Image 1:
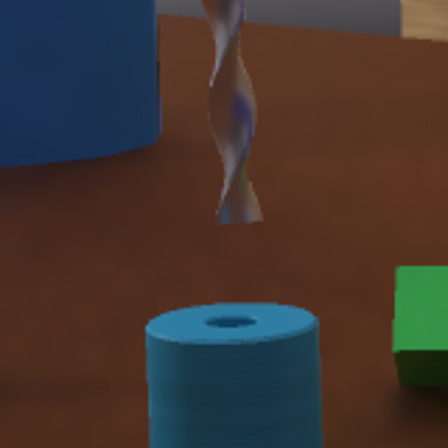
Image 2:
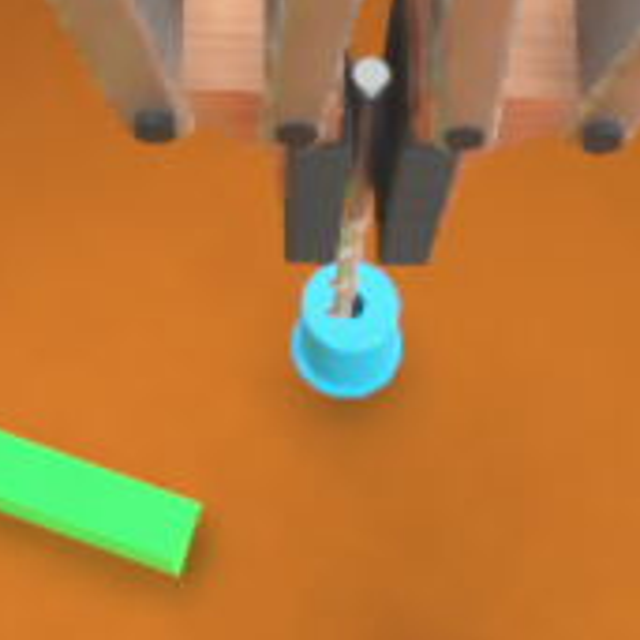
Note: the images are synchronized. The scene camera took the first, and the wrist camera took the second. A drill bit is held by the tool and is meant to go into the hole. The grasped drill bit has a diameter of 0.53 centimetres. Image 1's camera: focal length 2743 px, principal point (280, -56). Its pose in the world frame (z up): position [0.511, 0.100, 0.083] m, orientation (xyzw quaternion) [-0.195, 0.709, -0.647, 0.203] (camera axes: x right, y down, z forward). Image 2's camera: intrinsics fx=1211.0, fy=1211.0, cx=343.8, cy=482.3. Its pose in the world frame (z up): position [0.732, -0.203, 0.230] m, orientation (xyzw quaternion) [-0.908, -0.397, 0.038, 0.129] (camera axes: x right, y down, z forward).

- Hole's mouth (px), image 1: (231, 320)
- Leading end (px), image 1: (239, 221)
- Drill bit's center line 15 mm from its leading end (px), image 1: (229, 82)
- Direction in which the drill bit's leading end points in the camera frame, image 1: [0.07, 1.00, 0.06]
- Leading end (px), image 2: (337, 313)
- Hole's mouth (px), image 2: (350, 304)
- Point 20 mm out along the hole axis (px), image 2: (354, 256)
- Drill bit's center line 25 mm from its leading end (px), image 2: (345, 254)
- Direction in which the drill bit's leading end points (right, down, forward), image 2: [-0.06, 0.24, 0.97]
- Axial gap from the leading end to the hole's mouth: 9.3 mm
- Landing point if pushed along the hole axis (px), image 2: (336, 333)
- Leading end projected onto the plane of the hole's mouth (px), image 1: (242, 307)
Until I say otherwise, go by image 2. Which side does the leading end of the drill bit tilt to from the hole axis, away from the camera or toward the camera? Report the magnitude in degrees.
1 deg away
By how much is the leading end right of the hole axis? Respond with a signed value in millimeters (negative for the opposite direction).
-2.1
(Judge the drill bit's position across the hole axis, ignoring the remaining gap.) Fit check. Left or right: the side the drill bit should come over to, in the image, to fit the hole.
Right
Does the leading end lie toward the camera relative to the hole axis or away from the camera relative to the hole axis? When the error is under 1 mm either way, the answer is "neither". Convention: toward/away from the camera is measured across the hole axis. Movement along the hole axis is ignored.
Toward
